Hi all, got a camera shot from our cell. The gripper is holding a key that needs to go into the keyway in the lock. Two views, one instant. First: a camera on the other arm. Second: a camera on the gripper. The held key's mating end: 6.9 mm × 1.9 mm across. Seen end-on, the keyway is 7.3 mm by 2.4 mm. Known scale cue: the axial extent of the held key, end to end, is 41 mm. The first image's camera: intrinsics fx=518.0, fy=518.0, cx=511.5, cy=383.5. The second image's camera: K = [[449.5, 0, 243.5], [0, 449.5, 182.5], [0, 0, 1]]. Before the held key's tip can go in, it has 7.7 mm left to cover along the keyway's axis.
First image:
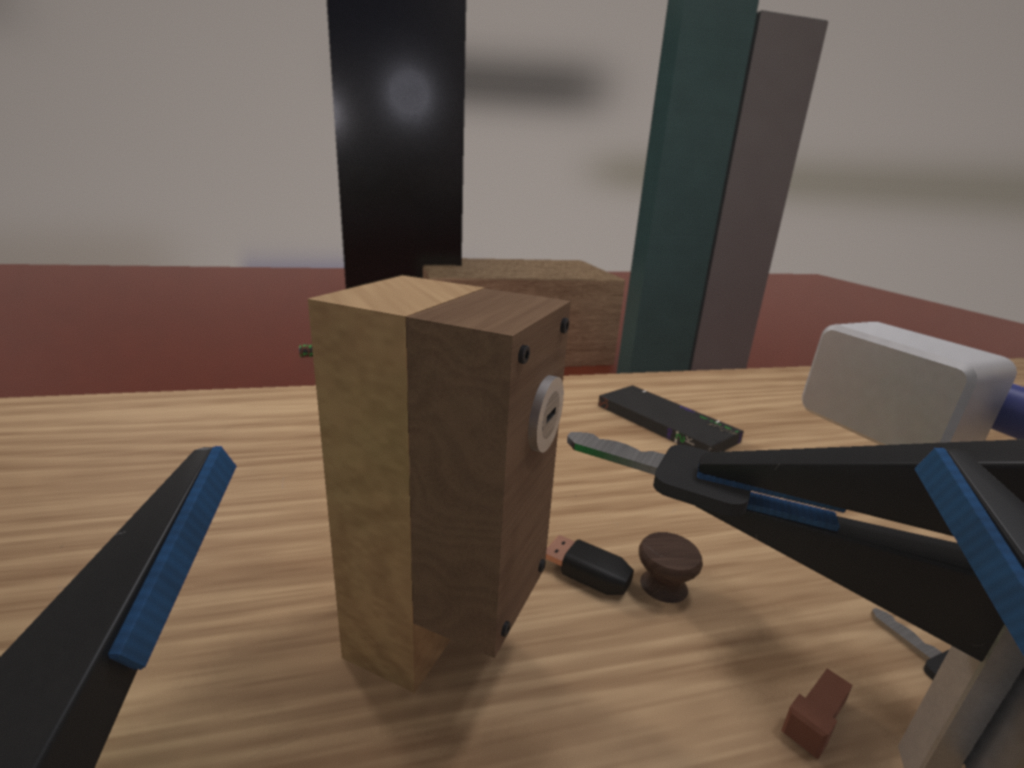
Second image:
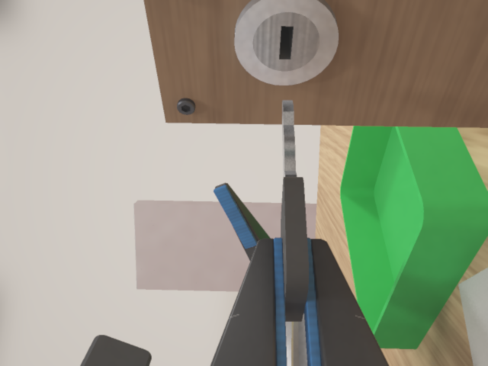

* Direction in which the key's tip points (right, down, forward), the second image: [0.03, -0.82, 0.57]
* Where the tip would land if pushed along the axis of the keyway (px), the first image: (539, 429)
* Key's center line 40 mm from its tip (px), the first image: (745, 489)
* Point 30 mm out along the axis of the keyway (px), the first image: (668, 442)
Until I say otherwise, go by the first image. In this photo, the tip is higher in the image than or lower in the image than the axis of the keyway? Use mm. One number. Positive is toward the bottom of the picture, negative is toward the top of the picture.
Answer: 4.4
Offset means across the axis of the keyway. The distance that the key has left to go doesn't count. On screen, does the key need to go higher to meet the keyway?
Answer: Yes
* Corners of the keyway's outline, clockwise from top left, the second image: (281, 25), (293, 26), (290, 59), (278, 59)
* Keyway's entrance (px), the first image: (551, 414)
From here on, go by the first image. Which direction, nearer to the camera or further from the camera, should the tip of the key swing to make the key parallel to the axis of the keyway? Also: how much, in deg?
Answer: Nearer, 5.2 degrees
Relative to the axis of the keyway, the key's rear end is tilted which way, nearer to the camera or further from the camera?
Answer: Nearer
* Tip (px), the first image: (568, 437)
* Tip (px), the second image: (287, 104)
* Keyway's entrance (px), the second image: (286, 43)
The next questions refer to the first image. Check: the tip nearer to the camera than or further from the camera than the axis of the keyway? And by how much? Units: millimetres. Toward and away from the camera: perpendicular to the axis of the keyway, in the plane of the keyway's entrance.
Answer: Nearer, 7.5 mm
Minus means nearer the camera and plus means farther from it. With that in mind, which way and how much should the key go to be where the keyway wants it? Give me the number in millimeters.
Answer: +7.5 mm
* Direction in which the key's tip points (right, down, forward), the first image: [-0.87, -0.23, 0.44]
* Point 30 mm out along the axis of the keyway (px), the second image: (292, 154)
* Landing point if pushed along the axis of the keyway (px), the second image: (285, 80)
